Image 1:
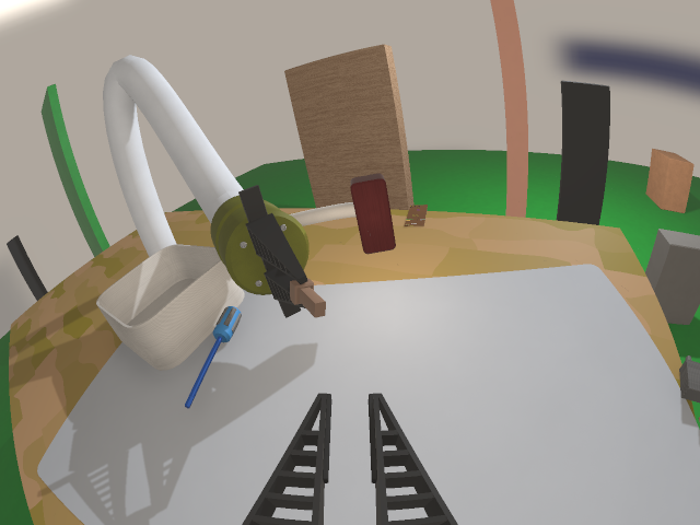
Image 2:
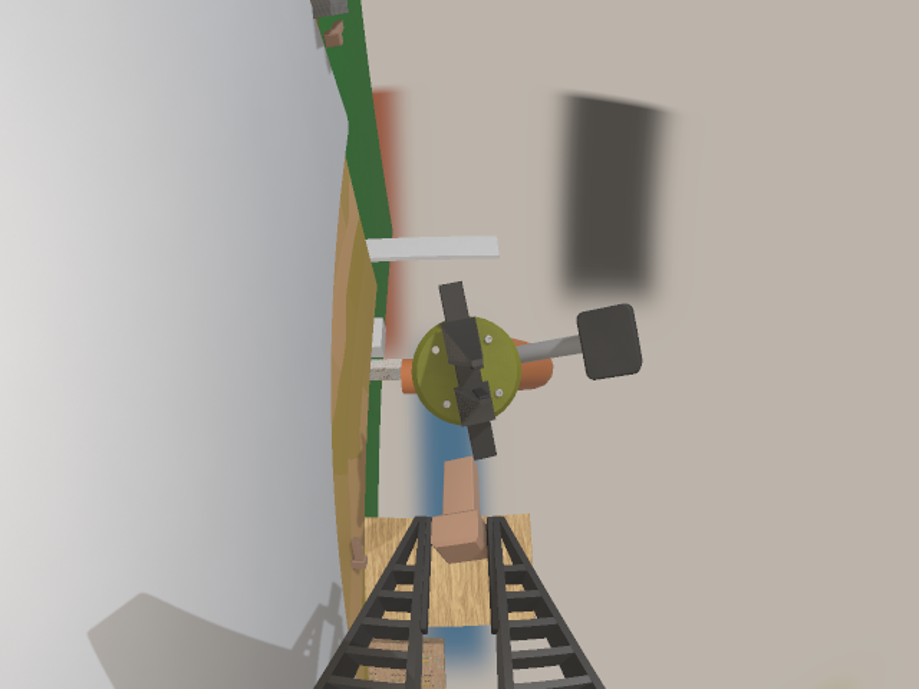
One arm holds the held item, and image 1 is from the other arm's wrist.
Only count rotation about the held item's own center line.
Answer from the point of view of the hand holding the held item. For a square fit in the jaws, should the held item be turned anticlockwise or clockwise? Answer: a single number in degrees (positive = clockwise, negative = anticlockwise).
+18.2

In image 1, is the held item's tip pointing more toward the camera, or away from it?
toward

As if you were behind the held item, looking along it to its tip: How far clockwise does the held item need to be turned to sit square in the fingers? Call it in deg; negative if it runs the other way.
+18.2

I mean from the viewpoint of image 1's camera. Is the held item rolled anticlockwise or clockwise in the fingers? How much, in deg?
clockwise, 18.2°

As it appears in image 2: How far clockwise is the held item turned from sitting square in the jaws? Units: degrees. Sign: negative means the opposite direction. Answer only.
-18.2
